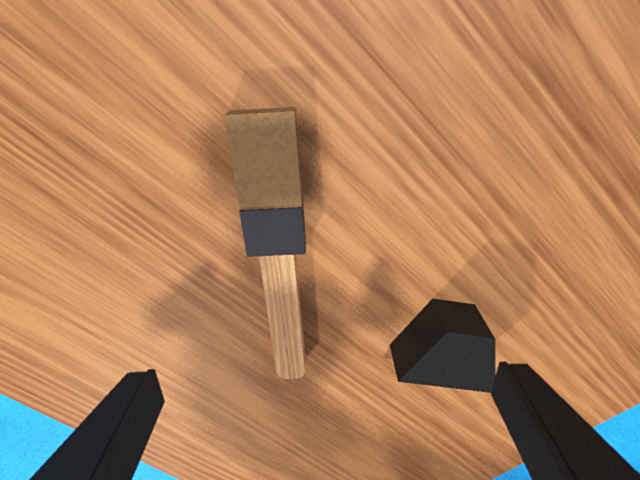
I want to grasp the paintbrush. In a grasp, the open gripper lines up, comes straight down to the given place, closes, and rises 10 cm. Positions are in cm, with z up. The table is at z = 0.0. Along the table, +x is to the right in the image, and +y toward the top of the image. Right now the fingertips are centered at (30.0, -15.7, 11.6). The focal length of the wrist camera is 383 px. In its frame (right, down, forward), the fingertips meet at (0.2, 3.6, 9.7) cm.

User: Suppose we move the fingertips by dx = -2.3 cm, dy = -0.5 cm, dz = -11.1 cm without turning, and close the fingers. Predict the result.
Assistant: It's held firmly, and lifts cleanly.

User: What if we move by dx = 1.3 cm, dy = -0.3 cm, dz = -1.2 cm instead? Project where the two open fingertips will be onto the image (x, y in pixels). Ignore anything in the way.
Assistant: (224, 357) and (522, 350)

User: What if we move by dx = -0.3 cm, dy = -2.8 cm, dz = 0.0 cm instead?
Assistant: (168, 454) and (460, 448)
